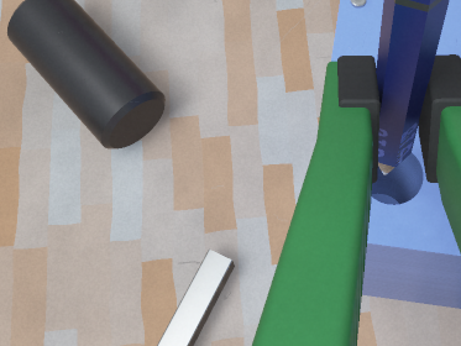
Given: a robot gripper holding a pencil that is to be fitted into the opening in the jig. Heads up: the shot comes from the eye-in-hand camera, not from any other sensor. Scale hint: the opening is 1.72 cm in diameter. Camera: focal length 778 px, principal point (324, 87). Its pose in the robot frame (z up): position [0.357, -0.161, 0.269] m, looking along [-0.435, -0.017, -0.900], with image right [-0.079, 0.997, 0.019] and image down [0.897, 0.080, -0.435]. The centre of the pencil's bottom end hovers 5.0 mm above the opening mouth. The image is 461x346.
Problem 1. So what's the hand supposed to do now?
It's lined up and straight, so guide it straight in.
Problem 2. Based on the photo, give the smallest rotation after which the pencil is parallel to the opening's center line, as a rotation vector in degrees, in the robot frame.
[-2, 0, 0]
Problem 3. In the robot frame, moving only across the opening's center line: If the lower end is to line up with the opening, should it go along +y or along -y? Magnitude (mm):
2 mm +y
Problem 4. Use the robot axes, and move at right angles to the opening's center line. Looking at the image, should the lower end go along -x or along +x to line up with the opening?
-x
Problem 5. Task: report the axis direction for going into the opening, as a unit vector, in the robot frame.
[0.00, 0.00, -1.00]
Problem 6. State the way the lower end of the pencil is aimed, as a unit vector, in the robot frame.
[0.00, 0.03, -1.00]
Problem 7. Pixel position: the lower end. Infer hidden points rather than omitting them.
(385, 173)
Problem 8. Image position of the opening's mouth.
(392, 174)
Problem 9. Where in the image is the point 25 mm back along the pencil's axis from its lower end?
(391, 137)
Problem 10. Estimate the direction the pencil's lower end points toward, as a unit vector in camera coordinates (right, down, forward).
[0.01, 0.44, 0.90]
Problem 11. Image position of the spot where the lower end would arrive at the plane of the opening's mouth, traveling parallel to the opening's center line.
(383, 179)
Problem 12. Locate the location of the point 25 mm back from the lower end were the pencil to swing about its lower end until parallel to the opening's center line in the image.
(394, 137)
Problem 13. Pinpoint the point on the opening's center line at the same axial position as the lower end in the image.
(393, 168)
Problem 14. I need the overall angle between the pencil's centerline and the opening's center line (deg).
2
